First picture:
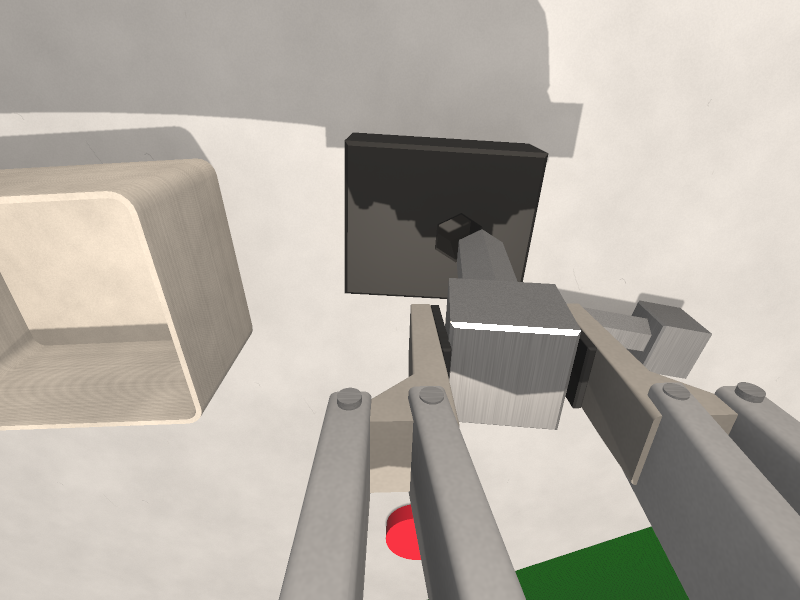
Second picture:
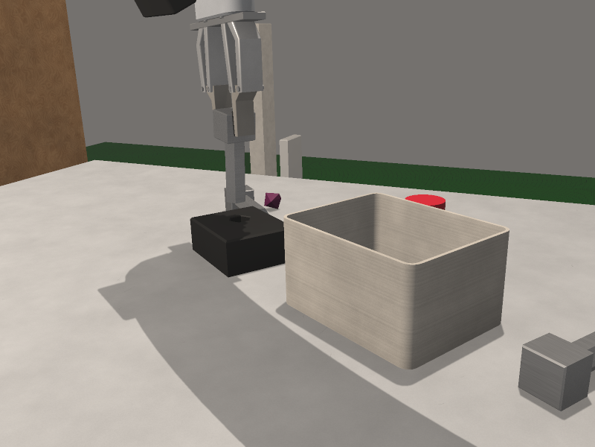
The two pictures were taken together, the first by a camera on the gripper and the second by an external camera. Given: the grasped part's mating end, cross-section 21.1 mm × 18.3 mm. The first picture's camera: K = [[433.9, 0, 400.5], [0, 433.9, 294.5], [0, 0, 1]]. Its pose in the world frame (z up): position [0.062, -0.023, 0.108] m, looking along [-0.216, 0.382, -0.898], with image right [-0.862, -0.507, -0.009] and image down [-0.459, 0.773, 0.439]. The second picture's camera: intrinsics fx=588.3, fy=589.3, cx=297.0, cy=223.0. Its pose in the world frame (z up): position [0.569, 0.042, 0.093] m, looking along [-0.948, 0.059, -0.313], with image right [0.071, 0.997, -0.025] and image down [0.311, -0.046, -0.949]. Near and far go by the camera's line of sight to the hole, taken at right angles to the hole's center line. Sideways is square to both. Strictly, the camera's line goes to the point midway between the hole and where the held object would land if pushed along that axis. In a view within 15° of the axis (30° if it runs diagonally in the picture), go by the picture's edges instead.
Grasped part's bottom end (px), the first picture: [479, 253]
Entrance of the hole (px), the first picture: [458, 238]
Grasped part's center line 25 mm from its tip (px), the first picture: [484, 276]
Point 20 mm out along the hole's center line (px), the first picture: [463, 253]
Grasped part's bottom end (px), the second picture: [236, 199]
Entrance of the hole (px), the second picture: [240, 218]
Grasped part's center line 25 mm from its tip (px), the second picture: [235, 175]
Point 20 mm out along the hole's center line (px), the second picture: [238, 199]
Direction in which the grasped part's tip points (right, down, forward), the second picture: [-0.02, 0.93, 0.38]
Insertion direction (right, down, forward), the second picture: [0.02, 0.95, 0.31]
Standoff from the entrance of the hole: 17.7 mm
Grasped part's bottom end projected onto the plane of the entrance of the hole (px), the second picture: [237, 216]
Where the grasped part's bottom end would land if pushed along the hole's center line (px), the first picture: [473, 239]

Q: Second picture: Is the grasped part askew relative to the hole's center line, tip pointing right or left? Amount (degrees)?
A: Left, 1.9 degrees

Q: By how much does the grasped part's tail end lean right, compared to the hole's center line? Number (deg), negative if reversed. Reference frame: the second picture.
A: 1.9

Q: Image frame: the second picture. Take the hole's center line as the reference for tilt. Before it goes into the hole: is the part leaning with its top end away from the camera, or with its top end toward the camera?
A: toward

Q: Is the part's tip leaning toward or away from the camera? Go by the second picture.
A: It's leaning away from the camera.

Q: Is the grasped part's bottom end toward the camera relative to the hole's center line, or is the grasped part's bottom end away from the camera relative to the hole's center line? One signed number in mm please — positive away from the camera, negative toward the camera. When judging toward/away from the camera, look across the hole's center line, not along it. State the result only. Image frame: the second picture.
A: 6.4

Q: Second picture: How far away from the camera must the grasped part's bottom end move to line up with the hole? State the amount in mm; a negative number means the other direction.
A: -6.4
